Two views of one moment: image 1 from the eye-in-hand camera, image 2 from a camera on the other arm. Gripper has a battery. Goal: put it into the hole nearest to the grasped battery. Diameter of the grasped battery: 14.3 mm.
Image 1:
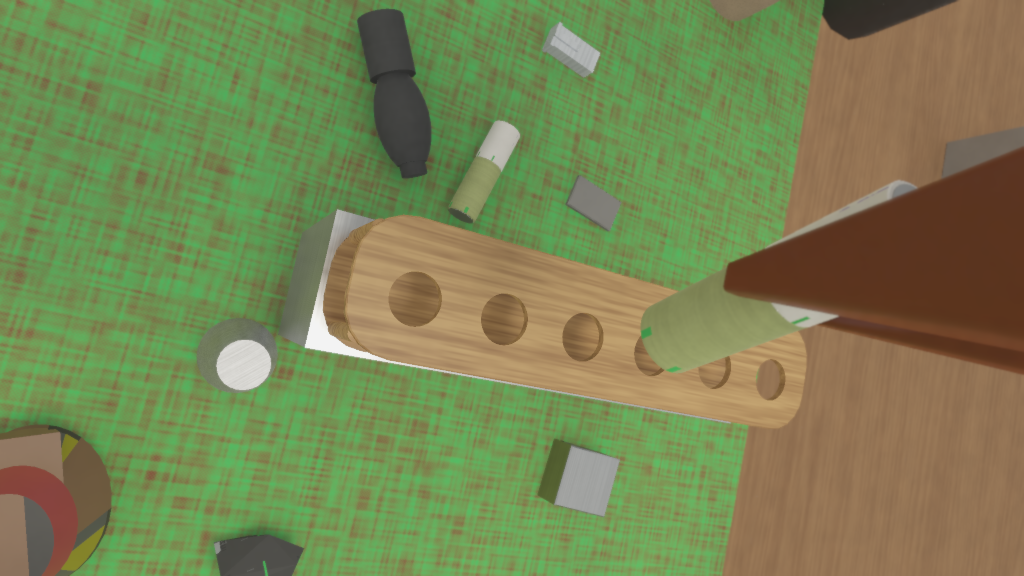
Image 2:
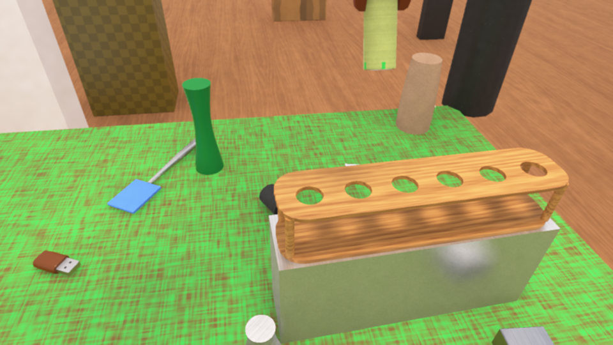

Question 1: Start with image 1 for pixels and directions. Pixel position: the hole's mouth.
(504, 319)
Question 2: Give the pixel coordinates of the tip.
(667, 338)
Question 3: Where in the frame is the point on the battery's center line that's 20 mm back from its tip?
(747, 303)
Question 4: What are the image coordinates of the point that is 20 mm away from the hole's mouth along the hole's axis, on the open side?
(536, 321)
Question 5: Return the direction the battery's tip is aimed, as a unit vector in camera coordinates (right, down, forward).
[-0.49, 0.36, 0.80]
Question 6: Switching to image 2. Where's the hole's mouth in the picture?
(358, 189)
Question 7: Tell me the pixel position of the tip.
(379, 69)
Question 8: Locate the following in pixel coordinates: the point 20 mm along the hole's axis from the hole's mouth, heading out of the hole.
(362, 160)
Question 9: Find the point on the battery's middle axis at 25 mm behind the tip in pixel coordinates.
(380, 9)
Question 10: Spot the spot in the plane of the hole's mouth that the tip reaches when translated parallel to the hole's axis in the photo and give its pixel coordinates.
(361, 190)
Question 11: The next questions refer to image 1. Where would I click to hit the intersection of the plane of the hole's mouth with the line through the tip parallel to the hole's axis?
(508, 324)
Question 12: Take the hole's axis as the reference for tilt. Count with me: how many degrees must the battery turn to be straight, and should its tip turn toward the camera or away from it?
3 degrees, away from the camera.
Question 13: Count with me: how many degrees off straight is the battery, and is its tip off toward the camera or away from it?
3 degrees, toward the camera.
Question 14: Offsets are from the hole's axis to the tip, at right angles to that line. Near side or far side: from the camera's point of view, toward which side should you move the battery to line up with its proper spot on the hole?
Near side
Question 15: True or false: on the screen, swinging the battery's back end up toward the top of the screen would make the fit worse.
True
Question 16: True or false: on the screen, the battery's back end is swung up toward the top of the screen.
True
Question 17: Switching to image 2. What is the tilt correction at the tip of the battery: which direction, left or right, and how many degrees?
Left, 7°
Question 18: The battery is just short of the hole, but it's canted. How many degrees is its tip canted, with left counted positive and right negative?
-7°
